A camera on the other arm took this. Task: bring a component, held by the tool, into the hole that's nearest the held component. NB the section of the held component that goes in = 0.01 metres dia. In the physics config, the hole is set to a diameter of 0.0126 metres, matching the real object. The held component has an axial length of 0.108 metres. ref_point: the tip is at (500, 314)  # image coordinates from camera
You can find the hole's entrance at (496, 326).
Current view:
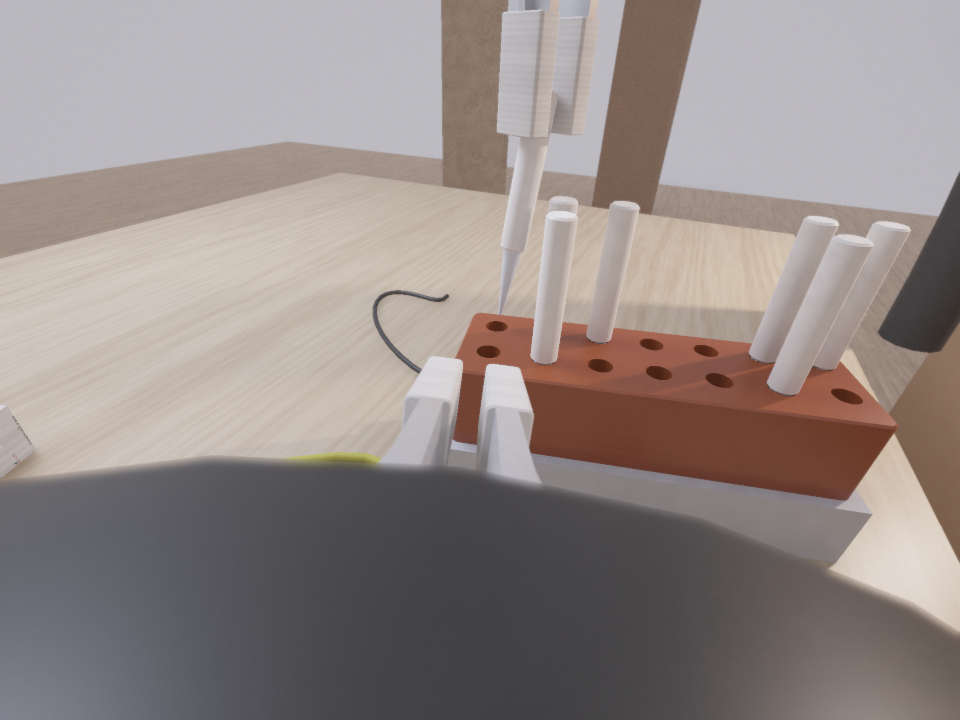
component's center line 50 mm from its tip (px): (518, 222)
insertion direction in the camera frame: [-0.04, 0.84, 0.54]
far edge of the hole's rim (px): (497, 321)
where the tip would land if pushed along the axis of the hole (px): (499, 327)
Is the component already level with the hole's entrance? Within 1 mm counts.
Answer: no
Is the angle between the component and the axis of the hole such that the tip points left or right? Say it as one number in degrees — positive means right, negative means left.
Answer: -7
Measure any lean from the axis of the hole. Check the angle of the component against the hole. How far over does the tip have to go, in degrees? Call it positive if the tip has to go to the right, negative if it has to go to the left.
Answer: +7°
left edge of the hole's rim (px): (485, 325)
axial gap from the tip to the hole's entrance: 9 mm
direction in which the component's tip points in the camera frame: [-0.16, 0.87, 0.47]
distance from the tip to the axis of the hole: 2 mm
